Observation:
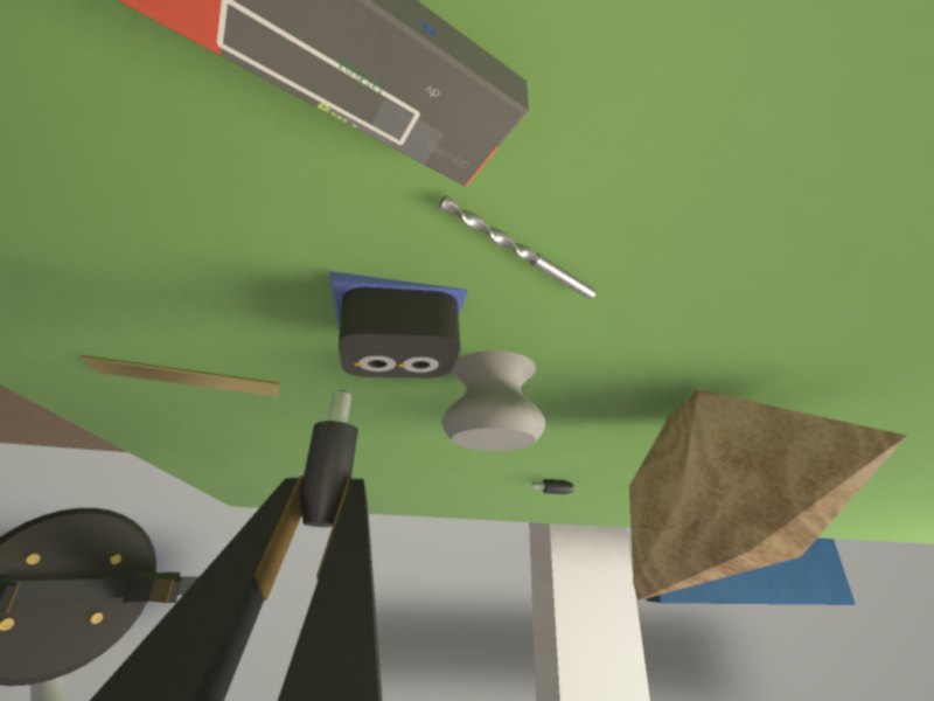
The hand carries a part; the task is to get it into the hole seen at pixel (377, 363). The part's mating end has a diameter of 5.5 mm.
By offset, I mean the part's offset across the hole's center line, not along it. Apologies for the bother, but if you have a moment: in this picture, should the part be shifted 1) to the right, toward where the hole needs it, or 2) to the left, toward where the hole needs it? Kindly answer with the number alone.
1

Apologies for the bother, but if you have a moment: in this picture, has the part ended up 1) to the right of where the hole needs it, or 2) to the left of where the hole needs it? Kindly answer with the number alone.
2

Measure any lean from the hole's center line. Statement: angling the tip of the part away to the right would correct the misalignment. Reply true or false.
false

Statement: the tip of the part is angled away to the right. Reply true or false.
true

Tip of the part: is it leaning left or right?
Right.

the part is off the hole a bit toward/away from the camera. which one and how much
away, 3.3 mm

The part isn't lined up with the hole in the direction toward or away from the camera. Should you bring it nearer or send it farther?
Nearer

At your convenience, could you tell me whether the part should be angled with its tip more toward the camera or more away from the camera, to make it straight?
Toward

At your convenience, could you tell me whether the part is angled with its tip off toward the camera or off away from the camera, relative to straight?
Away

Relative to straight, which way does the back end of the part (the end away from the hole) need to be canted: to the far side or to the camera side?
Far side
